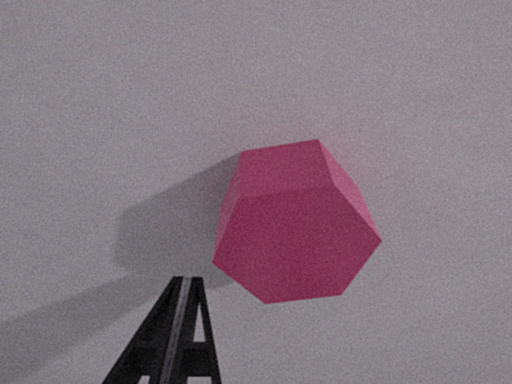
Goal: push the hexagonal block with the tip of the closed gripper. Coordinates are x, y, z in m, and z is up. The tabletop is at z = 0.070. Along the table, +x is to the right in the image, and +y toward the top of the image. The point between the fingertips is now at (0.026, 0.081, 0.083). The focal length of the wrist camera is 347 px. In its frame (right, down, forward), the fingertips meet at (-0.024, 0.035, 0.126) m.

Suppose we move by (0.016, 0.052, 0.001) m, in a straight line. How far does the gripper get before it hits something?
About 0.018 m
